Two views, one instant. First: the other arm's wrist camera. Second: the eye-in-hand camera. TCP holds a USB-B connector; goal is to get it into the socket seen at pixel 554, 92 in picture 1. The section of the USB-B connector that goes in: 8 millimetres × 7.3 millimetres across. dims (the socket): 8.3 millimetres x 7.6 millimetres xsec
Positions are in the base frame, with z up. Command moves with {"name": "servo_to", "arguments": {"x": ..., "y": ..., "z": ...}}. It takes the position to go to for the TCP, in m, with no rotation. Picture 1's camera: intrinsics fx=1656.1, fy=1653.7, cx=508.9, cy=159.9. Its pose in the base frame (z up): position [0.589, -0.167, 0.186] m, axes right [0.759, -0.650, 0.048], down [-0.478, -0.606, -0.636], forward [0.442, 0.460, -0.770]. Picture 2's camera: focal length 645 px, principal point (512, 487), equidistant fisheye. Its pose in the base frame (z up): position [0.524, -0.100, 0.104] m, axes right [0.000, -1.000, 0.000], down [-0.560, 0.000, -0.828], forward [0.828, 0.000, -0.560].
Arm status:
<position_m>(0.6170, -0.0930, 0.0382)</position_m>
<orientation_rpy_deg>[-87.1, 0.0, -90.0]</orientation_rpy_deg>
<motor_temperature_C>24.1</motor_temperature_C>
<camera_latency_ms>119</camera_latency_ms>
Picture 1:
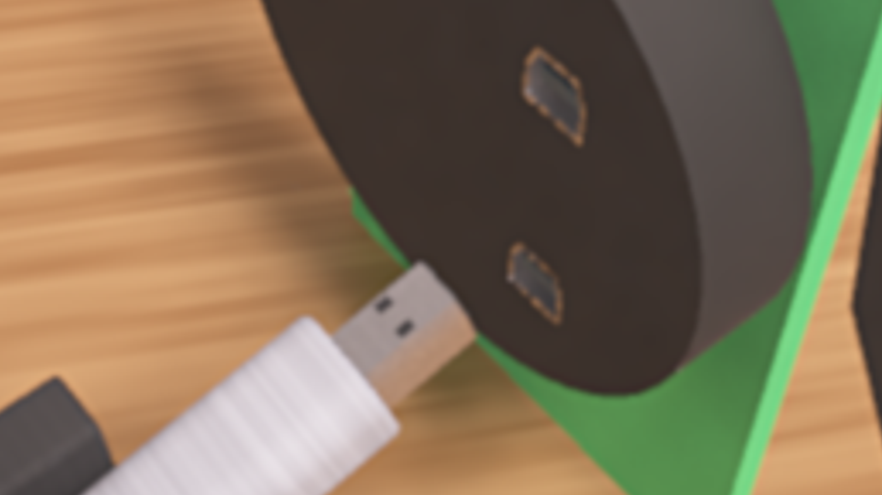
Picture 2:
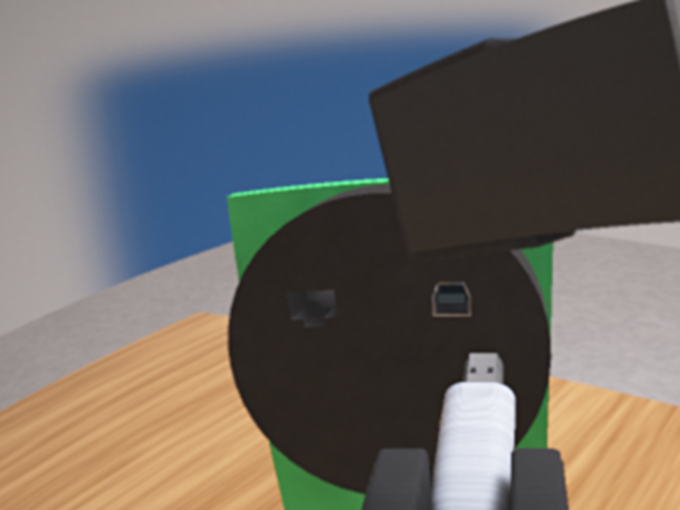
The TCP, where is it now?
(0.6170, -0.0930, 0.0382)
